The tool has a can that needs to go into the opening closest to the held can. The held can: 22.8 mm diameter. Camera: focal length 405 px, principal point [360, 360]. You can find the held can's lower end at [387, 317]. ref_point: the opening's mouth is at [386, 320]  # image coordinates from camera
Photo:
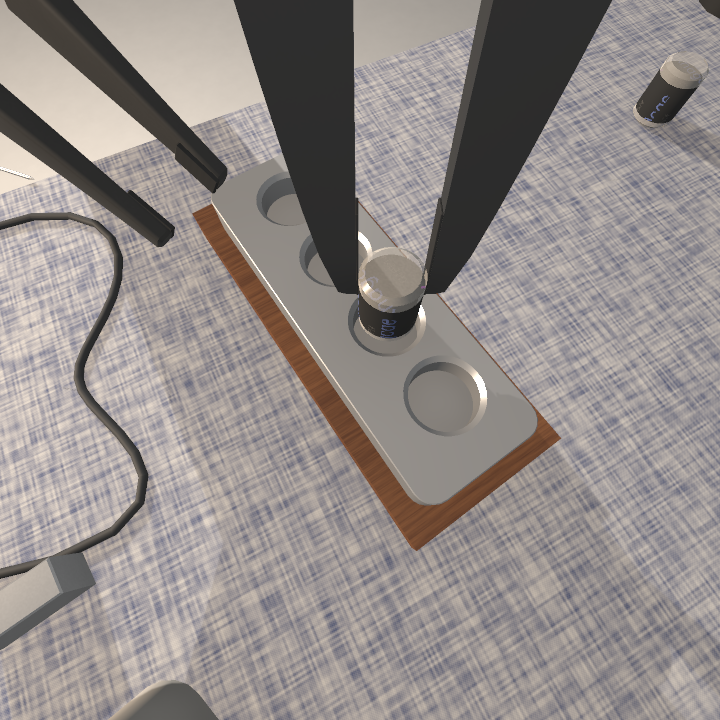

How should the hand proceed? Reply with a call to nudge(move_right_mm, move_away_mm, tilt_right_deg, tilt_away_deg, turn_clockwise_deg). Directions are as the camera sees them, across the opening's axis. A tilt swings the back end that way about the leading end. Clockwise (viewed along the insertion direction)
nudge(0.0, -0.6, 0, 0, 0)
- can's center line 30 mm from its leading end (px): [393, 276]
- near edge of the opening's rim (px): [382, 351]
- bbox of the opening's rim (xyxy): [352, 290, 421, 351]
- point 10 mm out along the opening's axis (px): [388, 308]
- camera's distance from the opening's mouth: 16.4 cm
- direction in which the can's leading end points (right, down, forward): [0.00, 0.35, 0.94]
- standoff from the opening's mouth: 0.2 cm
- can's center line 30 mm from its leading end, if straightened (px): [392, 276]
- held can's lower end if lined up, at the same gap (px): [387, 318]
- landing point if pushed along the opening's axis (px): [386, 318]
